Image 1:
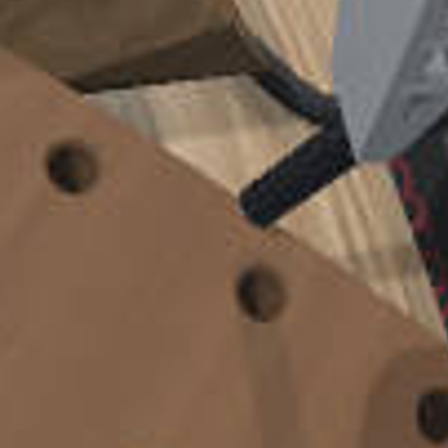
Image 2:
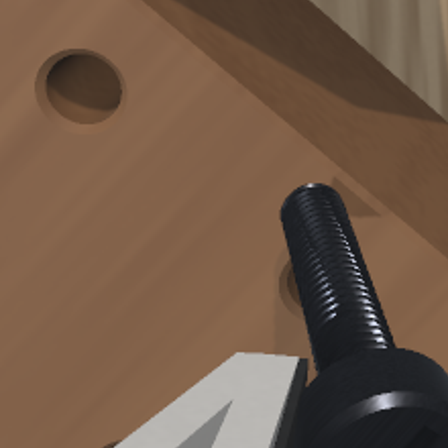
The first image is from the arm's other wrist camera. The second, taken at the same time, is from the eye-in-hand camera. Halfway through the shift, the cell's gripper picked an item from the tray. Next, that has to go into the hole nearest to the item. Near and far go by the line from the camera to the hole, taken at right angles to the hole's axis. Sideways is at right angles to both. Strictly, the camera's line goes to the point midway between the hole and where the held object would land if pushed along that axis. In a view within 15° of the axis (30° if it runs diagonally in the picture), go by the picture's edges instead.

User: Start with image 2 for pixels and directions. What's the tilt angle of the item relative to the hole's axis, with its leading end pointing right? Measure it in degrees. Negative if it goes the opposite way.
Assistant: -15
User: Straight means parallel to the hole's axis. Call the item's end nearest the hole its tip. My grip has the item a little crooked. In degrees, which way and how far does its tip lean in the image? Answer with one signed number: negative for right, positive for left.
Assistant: 15°
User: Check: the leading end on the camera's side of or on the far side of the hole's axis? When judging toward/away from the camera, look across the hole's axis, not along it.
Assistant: camera's side
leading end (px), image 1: (255, 207)
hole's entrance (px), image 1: (264, 293)
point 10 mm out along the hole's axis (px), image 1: (295, 264)
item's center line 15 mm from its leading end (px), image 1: (329, 154)
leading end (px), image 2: (312, 210)
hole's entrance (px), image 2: (321, 286)
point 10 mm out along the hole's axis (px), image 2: (307, 343)
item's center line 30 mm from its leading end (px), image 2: (372, 412)
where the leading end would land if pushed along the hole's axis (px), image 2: (318, 192)
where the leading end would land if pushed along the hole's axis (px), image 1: (244, 220)
